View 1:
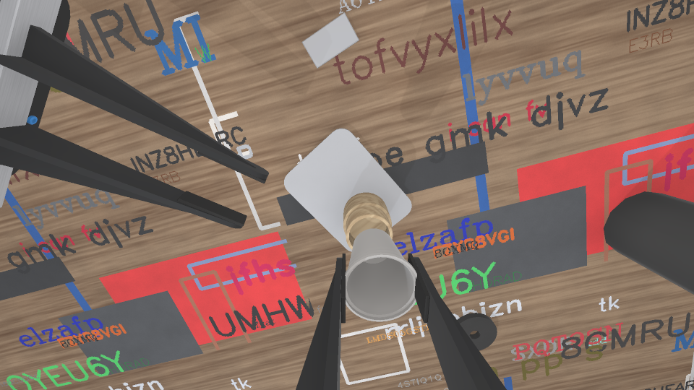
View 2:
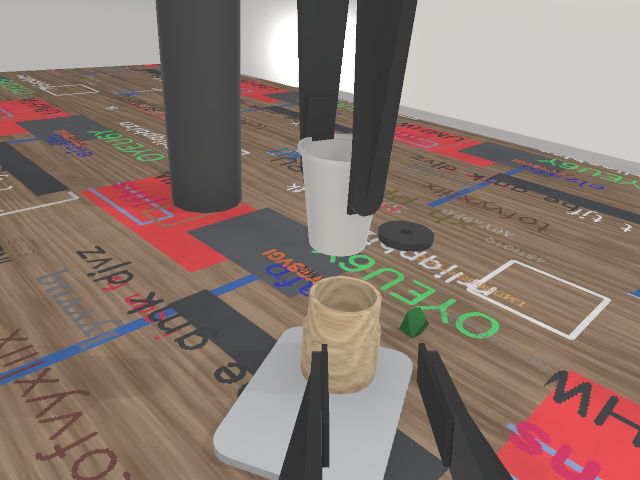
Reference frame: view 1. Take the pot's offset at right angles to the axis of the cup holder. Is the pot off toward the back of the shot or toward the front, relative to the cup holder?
Toward the front

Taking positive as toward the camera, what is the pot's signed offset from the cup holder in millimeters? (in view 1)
+7 mm

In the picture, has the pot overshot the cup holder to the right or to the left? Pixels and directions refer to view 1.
It has overshot to the right.

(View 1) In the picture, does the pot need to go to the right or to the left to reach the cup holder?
It needs to go to the left.
